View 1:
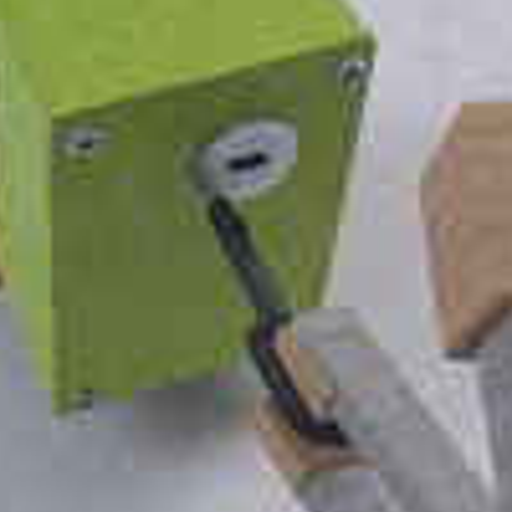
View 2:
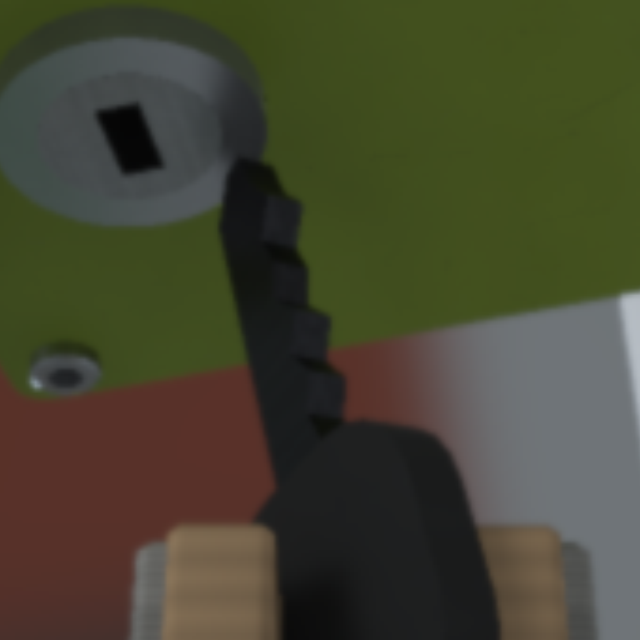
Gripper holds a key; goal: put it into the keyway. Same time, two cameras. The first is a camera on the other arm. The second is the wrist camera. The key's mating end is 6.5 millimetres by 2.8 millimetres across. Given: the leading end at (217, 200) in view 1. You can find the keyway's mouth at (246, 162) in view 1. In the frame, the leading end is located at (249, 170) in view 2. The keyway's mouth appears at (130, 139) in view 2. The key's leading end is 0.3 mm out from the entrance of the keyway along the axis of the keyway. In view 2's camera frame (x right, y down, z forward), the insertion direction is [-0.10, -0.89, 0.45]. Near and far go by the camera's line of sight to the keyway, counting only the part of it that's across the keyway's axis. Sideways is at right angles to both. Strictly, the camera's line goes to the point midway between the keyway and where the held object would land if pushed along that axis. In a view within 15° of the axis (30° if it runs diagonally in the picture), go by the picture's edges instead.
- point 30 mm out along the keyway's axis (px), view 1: (332, 300)
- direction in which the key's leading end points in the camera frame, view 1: [-0.33, -0.73, 0.60]
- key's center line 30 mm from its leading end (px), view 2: (337, 539)
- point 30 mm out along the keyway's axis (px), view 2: (152, 530)
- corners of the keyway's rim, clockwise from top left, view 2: (93, 110), (138, 101), (165, 167), (122, 176)
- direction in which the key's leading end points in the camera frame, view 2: [-0.21, -0.86, 0.46]
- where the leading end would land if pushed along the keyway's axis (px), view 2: (248, 166)
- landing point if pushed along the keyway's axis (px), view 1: (216, 199)
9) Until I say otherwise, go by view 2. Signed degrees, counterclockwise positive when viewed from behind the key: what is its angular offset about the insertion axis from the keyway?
-41
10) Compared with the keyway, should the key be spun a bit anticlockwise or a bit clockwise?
anticlockwise
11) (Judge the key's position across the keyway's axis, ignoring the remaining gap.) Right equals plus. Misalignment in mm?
8.0 mm
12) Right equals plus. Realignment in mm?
-8.0 mm
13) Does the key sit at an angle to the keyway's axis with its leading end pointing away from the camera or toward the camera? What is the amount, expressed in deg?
away, 1°
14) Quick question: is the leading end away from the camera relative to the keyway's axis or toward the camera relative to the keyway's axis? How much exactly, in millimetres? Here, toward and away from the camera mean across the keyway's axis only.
away, 3.4 mm
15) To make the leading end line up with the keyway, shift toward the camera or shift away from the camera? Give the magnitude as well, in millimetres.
toward, 3.4 mm
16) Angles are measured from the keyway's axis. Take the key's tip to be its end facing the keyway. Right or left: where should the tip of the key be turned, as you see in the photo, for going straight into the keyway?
right
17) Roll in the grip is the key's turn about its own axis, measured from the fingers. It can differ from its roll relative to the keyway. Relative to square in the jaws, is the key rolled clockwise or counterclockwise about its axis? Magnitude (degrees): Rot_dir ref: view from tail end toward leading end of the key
clockwise, 31°
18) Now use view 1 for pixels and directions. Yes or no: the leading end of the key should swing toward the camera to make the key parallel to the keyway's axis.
no
